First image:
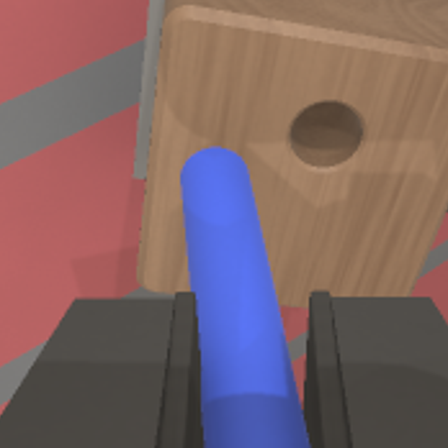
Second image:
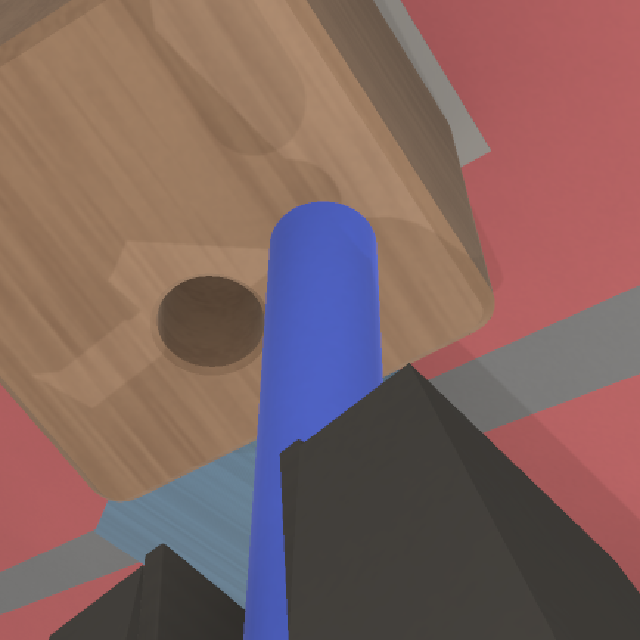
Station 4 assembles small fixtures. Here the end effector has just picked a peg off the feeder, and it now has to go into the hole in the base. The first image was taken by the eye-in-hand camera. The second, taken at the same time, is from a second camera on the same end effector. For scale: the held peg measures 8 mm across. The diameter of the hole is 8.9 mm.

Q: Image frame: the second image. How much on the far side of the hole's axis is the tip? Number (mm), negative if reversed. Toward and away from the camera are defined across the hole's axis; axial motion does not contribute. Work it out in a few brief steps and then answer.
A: The second image: tip at [323, 246], hole at [210, 325]
The first image: tip at [214, 178], hole at [326, 137]
Let g be the gap along the axis, d the offset away from the second image's camera, and s the offset to the right in the second image
s ≈ 8.8 mm
In the second image it looks -6.5 mm out along the axis: 0.54 g + 0.84 d - 0.06 s = -6.5
In the first image it looks 1.1 mm out along the axis: 0.5 g - 0.45 d - 0.74 s = 1.1
Solving: g = 5.6 mm, d = -10.7 mm
Answer: -10.7
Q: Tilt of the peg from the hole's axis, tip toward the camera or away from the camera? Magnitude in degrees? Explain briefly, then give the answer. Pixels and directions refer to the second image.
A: If it were straight, the peg would be seen about 30° from end-on
It's seen about 33° from end-on
Its tail end leans 33 - 30 = 3° away from the camera, so its tip points toward the camera
Answer: 3° toward
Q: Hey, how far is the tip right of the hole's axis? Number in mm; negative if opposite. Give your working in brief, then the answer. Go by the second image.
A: Tip at [323, 246], hole at [210, 325]
Gap along the axis ≈ 5.6 mm
Pushed straight in, it lands at [320, 211]
Its miss has a component of 109.1 px right
Scale that way ≈ 12.43 px/mm
Offset = 109.1 / 12.43 = 8.8 mm
Answer: +8.8
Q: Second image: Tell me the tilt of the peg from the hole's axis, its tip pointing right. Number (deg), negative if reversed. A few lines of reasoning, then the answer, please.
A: Tip at [323, 246]
20 mm back along its center line: [321, 419]
If it were straight, that would be at [332, 403]
The difference has a component of 10.7 px left
At about 15.87 px/mm, that's 10.7 / 15.87 = 0.7 mm
Its tail end leans asin(0.7 / 20) = 2° that way, so its tip points right
Answer: +2
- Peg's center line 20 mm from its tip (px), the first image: [231, 283]
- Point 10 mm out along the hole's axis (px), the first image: [337, 182]
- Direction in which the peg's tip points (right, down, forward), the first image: [-0.13, -0.65, 0.75]
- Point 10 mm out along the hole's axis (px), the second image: [205, 396]
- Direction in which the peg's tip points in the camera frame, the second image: [0.07, -0.57, 0.82]
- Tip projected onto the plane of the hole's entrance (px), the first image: [214, 153]
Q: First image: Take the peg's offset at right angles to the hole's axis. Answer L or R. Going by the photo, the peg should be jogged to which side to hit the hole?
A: R
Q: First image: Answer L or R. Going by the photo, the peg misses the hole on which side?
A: L
